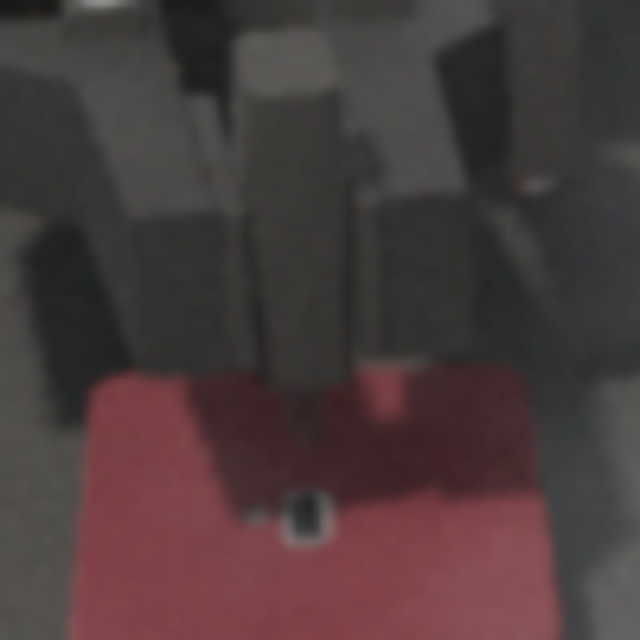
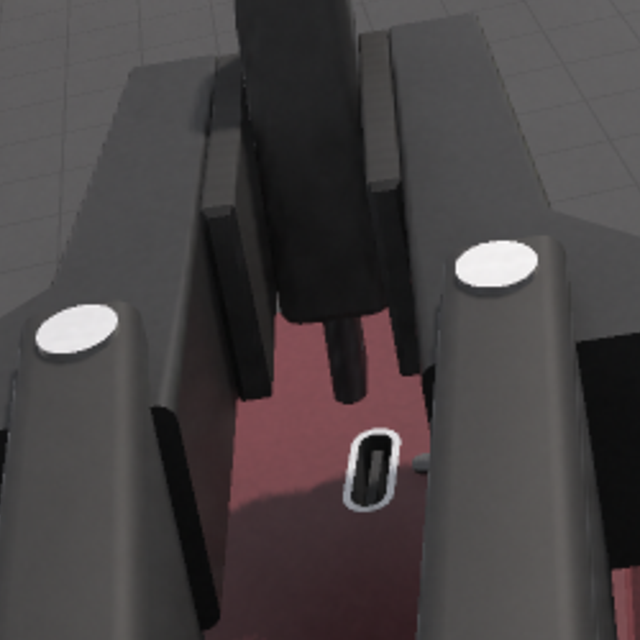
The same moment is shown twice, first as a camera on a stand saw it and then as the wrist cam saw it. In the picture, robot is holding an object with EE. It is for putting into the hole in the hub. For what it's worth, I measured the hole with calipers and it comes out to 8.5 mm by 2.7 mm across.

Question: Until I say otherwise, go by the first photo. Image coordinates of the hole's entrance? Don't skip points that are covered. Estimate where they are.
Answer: [305, 518]
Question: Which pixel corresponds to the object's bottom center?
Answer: [302, 420]
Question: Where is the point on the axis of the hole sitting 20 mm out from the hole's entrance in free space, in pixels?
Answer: [297, 309]
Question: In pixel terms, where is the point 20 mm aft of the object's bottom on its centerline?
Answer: [293, 224]
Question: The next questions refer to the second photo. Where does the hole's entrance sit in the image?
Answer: [372, 469]
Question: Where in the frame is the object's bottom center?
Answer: [351, 379]
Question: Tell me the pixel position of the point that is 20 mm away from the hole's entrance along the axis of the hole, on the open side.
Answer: [329, 242]
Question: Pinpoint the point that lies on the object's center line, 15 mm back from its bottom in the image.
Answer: [322, 190]
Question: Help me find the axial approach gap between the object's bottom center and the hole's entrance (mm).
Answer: 9
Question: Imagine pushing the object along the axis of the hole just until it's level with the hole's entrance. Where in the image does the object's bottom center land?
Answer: [370, 479]
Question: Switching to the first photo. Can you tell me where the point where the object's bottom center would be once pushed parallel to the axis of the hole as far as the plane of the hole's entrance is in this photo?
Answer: [306, 511]
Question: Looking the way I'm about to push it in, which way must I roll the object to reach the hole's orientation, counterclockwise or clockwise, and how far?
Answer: Clockwise, 8°.
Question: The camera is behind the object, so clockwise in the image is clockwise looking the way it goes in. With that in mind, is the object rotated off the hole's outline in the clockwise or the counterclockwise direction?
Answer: It's rotated off in the counterclockwise direction.
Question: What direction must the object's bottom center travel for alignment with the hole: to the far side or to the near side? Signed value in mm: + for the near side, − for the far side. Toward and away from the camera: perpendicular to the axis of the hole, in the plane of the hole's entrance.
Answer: 1
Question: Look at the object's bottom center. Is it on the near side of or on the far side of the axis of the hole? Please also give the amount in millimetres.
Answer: 1 mm to the far side
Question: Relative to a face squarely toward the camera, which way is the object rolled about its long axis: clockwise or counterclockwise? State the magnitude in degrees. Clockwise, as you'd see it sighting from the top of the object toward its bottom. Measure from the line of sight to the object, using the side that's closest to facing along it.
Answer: Can't tell exactly from this view: somewhere between 3° clockwise and 28° counterclockwise. A closer look or another angle would help.
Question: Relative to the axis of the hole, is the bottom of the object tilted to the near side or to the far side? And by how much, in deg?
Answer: 9° to the far side
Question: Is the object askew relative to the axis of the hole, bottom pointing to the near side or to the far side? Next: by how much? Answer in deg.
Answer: 9° to the far side
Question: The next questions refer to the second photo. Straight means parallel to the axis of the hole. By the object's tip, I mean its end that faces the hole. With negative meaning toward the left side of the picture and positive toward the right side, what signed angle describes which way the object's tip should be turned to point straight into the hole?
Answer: +2°
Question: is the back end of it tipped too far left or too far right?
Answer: right
